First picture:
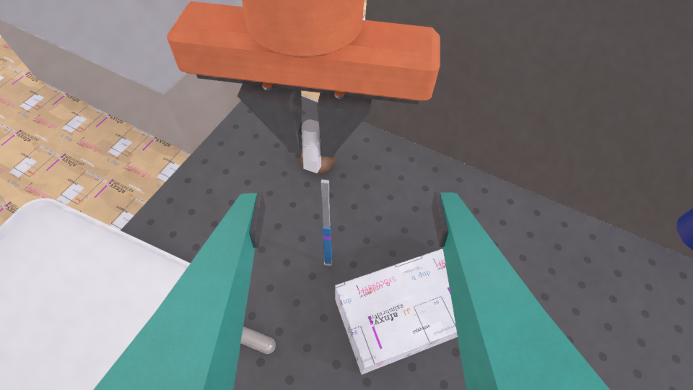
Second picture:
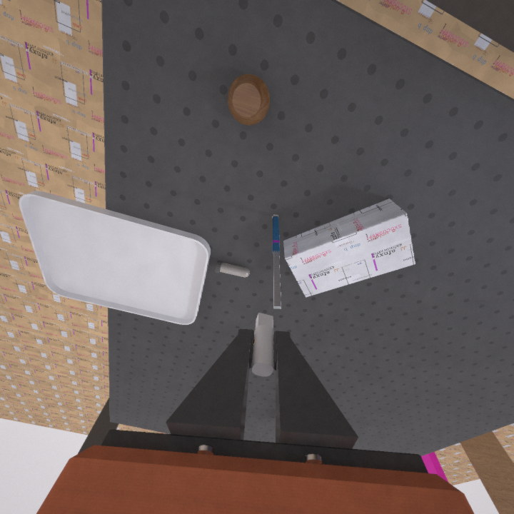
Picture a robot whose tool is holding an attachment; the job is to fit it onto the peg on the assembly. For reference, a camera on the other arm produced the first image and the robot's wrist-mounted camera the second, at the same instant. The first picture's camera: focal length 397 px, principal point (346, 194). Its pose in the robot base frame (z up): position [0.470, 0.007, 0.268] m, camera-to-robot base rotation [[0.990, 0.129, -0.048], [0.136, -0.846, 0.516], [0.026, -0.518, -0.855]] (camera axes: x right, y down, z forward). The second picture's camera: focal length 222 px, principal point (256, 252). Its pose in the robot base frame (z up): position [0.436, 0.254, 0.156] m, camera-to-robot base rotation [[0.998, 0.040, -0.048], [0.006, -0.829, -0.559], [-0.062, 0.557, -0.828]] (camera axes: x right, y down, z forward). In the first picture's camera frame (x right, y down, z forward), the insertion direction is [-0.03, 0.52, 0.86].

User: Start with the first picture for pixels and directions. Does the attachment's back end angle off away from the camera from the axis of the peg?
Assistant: Yes
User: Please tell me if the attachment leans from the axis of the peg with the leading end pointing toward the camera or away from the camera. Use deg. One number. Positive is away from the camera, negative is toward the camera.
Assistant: -6.8
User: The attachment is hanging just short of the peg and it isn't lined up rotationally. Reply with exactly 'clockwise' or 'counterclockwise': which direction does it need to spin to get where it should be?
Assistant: counterclockwise
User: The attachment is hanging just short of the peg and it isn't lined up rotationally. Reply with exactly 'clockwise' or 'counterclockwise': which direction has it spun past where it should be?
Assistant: clockwise
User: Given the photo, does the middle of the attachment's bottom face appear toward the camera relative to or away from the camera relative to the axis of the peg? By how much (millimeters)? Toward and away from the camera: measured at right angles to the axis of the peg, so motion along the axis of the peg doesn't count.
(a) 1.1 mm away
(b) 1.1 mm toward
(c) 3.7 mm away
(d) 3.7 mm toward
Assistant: c
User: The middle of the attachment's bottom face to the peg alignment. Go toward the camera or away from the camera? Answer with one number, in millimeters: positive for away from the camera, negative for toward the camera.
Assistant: -3.7
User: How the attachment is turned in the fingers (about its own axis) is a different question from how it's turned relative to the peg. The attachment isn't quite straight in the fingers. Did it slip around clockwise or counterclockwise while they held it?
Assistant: It slipped around clockwise, 14.7 degrees.
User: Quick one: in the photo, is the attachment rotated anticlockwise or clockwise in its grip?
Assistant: It's rotated clockwise in its grip.
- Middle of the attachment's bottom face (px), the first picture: (312, 167)
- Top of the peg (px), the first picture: (325, 181)
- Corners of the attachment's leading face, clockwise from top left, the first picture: (308, 161), (321, 166), (317, 173), (303, 169)
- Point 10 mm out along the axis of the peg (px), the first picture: (324, 172)
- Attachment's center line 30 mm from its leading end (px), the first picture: (311, 131)
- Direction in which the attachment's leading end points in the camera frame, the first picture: [-0.04, 0.62, 0.79]
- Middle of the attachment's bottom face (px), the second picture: (264, 317)
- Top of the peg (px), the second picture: (277, 307)
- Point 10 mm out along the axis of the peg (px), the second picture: (277, 319)
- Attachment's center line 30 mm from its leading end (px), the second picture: (262, 361)
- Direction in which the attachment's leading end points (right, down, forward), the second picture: [0.06, -0.45, 0.89]
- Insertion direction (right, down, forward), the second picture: [0.06, -0.56, 0.83]
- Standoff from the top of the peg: 10.6 mm
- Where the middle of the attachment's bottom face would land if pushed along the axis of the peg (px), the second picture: (265, 304)
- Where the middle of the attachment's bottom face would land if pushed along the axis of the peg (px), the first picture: (313, 177)
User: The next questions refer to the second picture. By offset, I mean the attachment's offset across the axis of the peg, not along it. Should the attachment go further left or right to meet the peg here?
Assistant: right
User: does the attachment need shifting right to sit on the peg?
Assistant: yes
